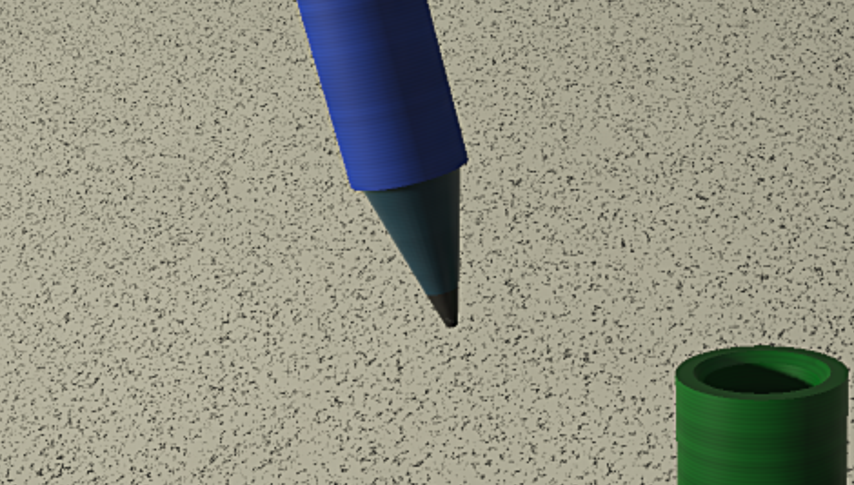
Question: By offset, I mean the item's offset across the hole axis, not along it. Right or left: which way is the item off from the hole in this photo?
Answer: It's off to the left.
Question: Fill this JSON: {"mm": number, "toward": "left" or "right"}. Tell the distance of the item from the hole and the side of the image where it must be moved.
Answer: {"mm": 27.8, "toward": "right"}
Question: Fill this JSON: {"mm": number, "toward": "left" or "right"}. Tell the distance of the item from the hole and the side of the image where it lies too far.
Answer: {"mm": 27.8, "toward": "left"}
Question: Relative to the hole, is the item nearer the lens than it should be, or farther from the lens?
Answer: Nearer
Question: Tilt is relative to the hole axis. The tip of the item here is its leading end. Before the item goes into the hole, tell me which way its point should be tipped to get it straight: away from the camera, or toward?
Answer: Toward
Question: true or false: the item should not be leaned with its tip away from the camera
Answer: true
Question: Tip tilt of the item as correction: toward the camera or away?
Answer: As correction, the tip should be tilted 4° toward the camera.
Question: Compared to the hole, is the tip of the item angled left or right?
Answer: Right.
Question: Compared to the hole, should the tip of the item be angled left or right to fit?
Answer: Left.
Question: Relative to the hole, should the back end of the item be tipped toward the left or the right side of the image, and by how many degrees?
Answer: Toward the right side, 11 degrees
